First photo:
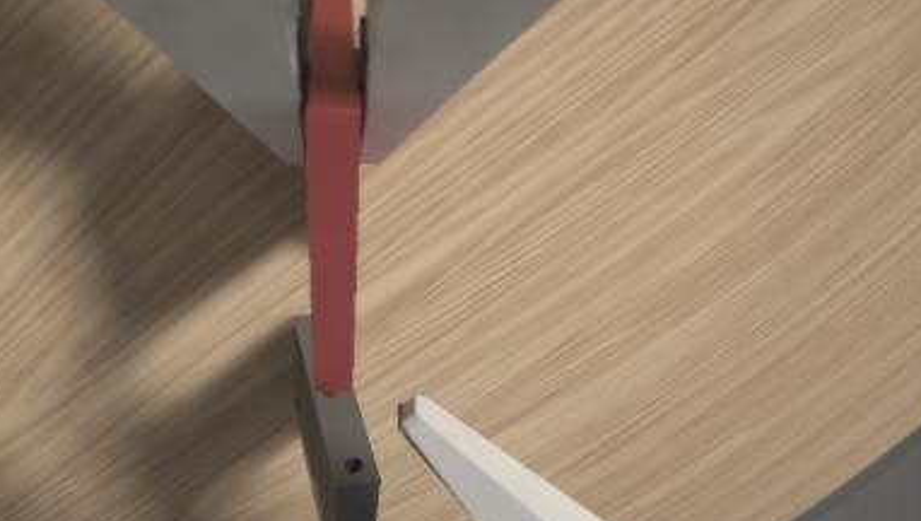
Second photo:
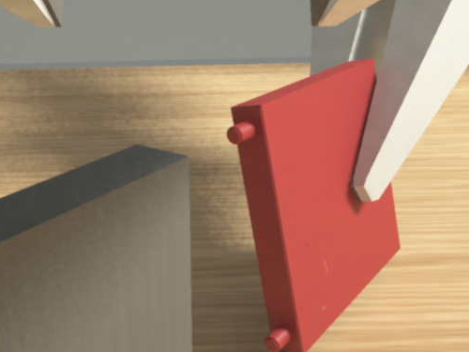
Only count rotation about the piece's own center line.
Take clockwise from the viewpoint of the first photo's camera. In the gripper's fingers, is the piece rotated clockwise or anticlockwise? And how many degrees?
0°
